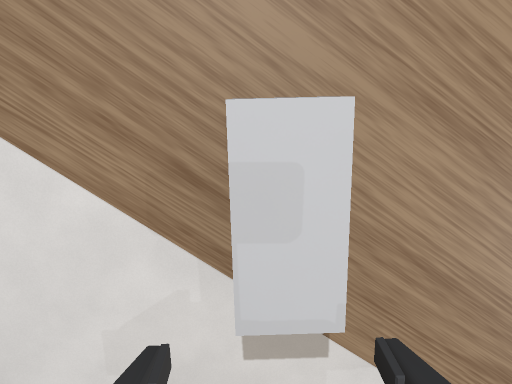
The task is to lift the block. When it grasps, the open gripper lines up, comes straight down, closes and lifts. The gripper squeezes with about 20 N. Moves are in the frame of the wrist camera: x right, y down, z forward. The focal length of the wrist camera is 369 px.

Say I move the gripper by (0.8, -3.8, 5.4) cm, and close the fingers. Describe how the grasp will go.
It's held firmly, and lifts cleanly.

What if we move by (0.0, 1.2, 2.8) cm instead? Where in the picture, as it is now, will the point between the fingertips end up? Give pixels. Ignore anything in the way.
(269, 351)

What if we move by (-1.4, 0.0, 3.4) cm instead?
(232, 312)

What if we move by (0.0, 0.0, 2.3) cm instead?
(269, 323)

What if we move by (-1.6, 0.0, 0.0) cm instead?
(217, 351)
